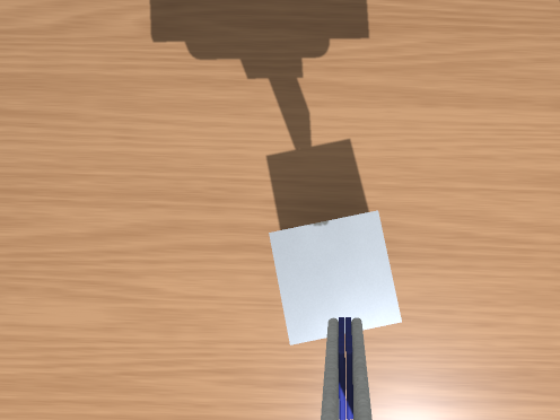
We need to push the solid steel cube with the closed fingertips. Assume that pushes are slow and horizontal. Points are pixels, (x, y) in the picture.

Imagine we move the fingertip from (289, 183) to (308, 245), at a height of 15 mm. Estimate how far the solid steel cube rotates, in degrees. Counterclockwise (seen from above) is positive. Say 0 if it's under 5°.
28
